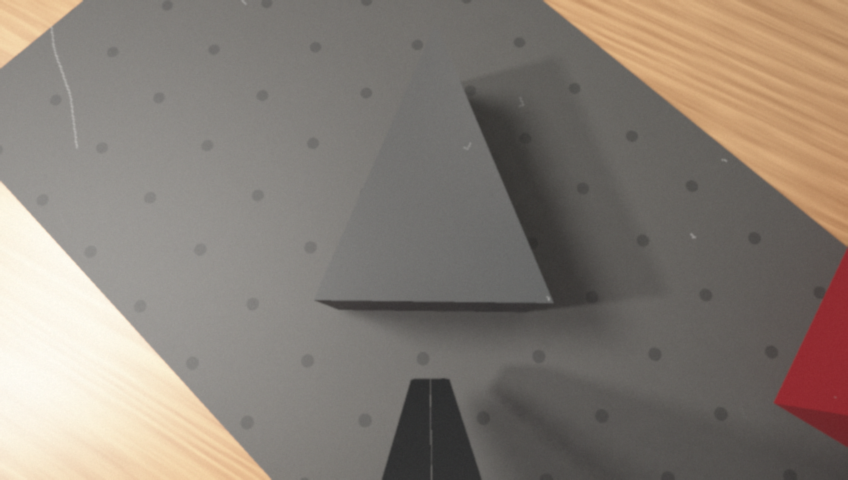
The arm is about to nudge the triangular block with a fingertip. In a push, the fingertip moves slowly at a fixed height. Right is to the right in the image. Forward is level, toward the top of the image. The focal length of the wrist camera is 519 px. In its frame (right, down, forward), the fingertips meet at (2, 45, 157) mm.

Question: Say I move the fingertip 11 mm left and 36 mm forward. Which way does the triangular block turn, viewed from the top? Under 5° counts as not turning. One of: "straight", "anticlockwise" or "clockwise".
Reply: clockwise
